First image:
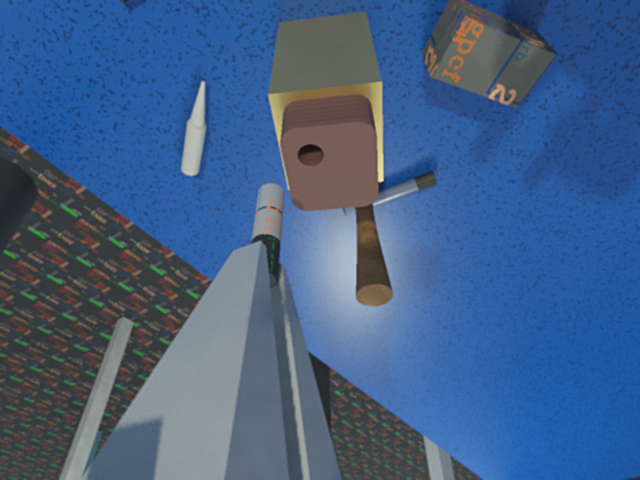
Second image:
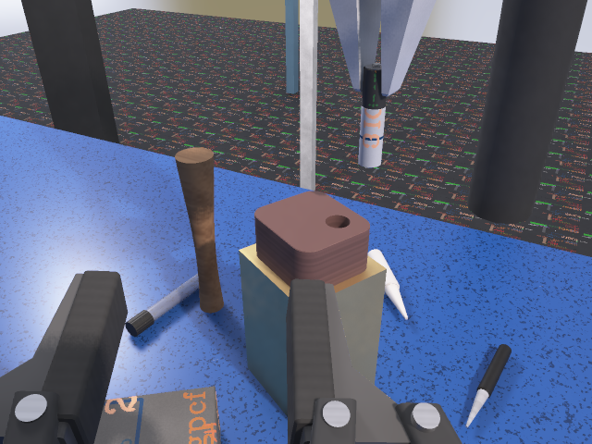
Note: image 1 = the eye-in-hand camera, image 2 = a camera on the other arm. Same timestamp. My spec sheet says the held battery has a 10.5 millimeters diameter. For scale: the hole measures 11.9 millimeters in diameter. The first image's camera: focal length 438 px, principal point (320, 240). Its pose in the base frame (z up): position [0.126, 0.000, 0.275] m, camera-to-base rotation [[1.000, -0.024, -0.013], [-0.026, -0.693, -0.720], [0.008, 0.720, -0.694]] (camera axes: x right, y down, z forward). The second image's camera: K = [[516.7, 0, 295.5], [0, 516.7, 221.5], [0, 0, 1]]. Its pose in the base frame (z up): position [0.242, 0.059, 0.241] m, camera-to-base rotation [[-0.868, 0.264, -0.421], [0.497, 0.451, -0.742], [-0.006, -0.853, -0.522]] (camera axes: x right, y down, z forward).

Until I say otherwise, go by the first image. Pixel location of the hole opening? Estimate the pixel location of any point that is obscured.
(310, 155)

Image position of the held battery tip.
(271, 193)

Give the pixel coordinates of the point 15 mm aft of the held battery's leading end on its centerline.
(268, 219)

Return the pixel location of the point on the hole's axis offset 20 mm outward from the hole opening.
(310, 183)

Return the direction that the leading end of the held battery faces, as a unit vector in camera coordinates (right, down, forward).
[0.00, -0.73, 0.68]

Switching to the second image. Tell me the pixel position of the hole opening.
(337, 221)

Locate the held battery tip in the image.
(369, 163)

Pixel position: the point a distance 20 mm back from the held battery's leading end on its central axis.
(372, 121)

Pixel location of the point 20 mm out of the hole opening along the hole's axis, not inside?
(339, 184)

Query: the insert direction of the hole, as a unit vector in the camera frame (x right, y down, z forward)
[0.01, 0.85, 0.52]

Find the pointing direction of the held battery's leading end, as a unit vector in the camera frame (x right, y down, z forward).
[0.01, 0.86, 0.50]

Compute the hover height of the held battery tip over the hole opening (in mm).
27.5 mm

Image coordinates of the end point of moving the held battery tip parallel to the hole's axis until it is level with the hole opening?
(365, 214)

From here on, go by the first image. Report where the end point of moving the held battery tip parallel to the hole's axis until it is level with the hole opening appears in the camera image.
(276, 153)

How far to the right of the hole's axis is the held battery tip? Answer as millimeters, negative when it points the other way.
-15.4

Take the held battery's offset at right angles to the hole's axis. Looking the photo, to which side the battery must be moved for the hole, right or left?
Right

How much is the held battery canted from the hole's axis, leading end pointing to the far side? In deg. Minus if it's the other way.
-1
